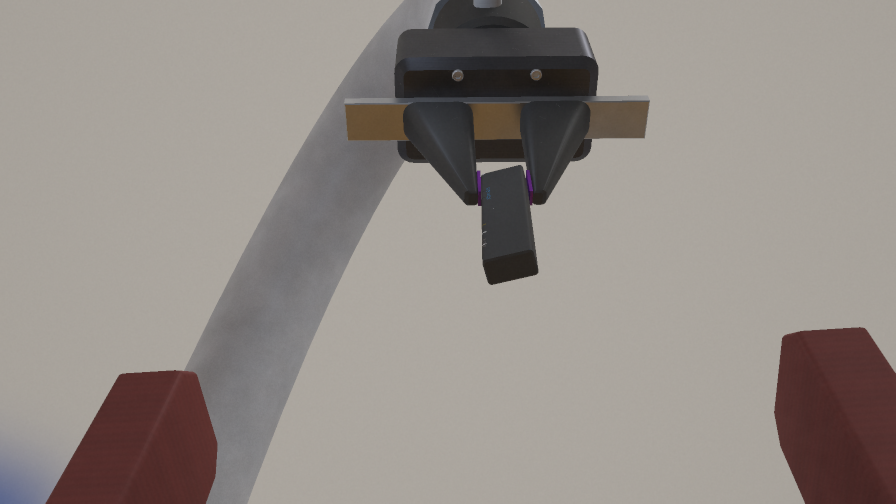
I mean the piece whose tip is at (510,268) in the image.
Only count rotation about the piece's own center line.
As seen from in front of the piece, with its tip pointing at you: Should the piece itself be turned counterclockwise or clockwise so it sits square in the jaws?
Clockwise

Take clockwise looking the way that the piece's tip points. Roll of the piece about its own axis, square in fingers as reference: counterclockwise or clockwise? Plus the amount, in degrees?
Clockwise, 15°

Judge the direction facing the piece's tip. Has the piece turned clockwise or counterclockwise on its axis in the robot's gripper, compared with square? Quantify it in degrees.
Counterclockwise, 15°
